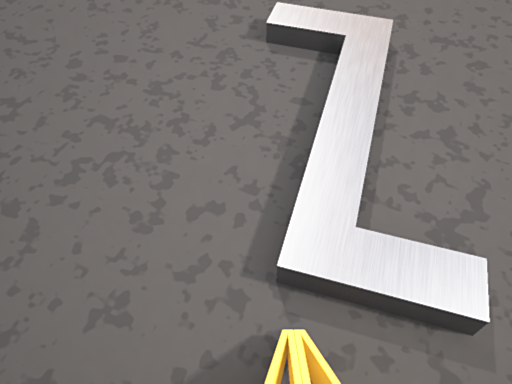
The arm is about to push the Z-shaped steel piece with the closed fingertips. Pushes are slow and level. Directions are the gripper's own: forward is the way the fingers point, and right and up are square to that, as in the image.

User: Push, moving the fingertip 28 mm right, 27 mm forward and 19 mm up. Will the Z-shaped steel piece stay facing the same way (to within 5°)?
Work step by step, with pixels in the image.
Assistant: The push goes from (293, 340) to (374, 236).
In the image, it goes mostly up.
The center of mass is at (347, 122).
The push's line passes right of the center of mass.
Pushing up, right of the center of mass, turns it counterclockwise.
Answer: No.
